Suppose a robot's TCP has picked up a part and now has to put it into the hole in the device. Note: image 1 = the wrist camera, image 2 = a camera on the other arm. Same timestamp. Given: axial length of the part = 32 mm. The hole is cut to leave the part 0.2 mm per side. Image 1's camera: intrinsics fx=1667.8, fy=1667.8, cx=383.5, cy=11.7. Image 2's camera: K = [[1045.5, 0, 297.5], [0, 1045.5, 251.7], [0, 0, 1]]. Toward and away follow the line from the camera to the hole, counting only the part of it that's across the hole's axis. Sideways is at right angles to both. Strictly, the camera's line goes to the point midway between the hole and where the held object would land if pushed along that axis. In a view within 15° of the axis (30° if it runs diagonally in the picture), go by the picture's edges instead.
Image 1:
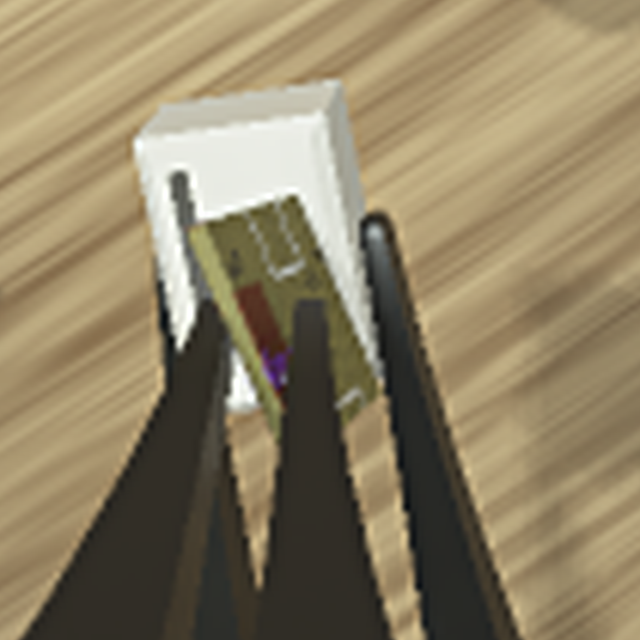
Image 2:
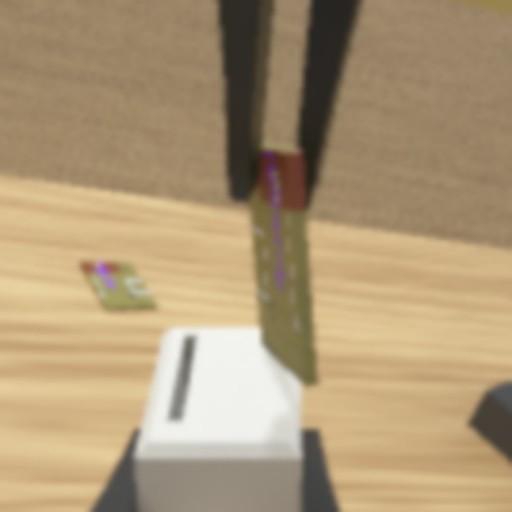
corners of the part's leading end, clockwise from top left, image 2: (260, 347), (273, 345), (318, 386), (304, 388)

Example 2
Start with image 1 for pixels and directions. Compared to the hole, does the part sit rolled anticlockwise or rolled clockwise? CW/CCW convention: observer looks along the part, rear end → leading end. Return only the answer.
anticlockwise

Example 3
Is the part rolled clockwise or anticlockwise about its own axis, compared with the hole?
anticlockwise
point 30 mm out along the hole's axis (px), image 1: (130, 387)
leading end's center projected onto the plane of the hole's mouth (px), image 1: (336, 282)
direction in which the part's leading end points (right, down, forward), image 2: [0.07, 0.98, 0.17]

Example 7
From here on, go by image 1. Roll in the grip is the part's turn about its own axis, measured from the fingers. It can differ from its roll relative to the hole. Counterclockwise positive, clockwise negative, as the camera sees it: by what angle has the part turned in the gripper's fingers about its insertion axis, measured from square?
25°

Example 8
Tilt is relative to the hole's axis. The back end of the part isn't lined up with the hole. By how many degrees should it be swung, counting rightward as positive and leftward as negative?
+12°

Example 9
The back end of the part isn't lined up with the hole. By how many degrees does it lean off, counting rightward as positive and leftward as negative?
-12°
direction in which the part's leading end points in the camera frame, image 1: [0.22, 0.02, 0.97]
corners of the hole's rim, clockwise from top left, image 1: (166, 173), (186, 170), (228, 367), (208, 369)
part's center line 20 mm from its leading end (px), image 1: (281, 324)
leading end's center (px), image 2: (287, 365)
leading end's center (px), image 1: (331, 295)
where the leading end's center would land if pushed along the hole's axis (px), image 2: (287, 387)
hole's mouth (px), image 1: (197, 271)
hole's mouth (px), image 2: (183, 375)
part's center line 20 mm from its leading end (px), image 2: (277, 230)

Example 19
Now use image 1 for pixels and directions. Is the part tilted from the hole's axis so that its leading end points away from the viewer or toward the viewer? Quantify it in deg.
away, 10°

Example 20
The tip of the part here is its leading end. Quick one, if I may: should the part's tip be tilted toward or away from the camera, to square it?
Toward

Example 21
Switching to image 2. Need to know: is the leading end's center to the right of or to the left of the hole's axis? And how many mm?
right, 15.5 mm

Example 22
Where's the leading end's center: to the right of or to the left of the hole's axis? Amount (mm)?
right, 15.5 mm

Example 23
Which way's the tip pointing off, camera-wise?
Toward the camera.
